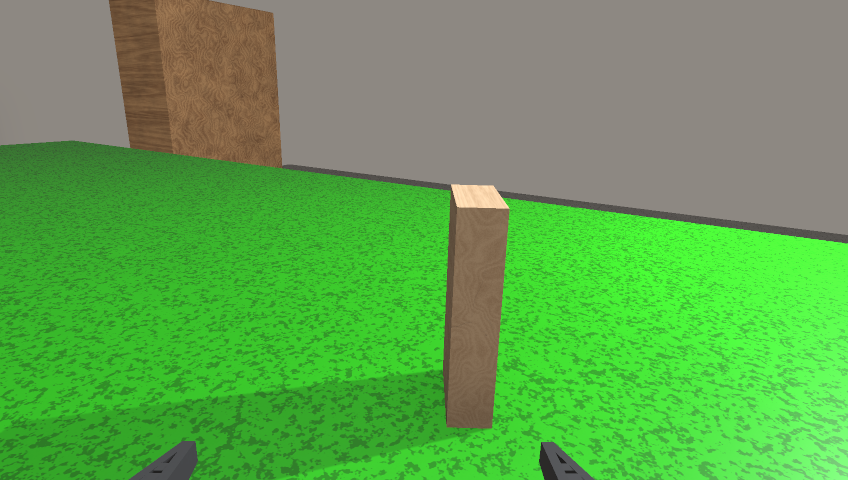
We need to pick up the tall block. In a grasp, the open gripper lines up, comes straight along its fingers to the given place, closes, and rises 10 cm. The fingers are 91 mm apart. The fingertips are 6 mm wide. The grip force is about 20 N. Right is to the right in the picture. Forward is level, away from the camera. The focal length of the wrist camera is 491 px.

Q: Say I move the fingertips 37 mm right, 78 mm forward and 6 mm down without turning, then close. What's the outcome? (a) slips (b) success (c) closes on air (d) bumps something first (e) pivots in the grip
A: b

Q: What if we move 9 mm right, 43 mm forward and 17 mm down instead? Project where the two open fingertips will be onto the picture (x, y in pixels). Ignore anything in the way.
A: [280, 406] and [533, 407]
